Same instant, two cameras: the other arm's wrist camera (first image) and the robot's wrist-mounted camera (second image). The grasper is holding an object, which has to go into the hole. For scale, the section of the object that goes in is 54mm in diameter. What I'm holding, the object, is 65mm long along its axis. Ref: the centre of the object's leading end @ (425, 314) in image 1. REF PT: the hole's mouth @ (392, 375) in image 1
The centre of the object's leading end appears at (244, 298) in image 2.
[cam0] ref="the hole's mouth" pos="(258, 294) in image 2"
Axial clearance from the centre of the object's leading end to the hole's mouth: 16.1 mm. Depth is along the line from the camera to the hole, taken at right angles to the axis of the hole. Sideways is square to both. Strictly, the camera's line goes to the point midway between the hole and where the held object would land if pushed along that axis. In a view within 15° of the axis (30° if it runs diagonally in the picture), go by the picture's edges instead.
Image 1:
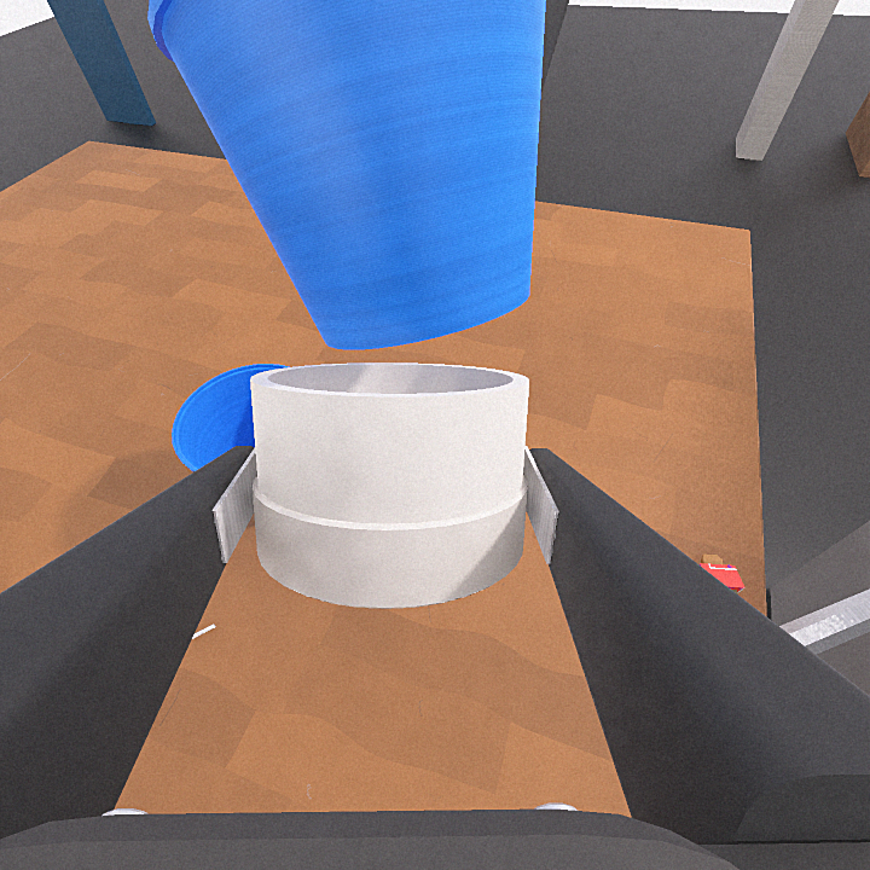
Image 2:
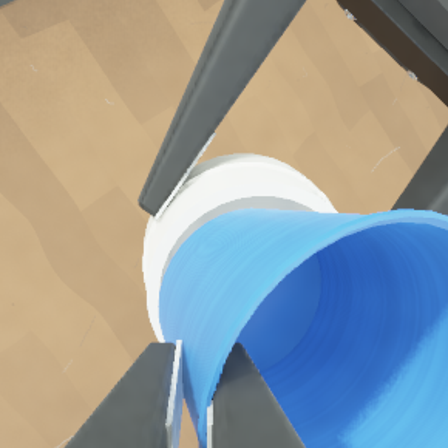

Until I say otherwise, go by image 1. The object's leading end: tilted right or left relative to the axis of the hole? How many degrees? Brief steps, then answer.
Leading end at (425, 314)
50 mm back along its center line: (374, 87)
If it were straight, that would be at (428, 95)
The difference has a component of 53.5 px left
At about 4.41 px/mm, that's 53.5 / 4.41 = 12.1 mm
Its rear end leans asin(12.1 / 50) = 14° that way, so its leading end points right
=> right, 14°

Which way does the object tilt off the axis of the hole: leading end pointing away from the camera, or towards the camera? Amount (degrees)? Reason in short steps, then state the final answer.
If it were straight, the object would be seen about 90° from end-on
It's seen about 79° from end-on
Its rear end leans 90 - 79 = 11° towards the camera, so its leading end points away from the camera
=> away, 11°
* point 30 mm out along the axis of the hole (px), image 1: (392, 257)
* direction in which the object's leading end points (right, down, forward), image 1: [0.22, 0.87, 0.43]
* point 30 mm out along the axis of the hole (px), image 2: (274, 332)
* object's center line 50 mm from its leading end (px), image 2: (337, 369)
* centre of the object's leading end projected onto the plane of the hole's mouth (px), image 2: (237, 280)
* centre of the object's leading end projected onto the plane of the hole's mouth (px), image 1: (424, 375)

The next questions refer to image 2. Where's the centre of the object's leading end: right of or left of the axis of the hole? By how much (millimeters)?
left, 4.5 mm
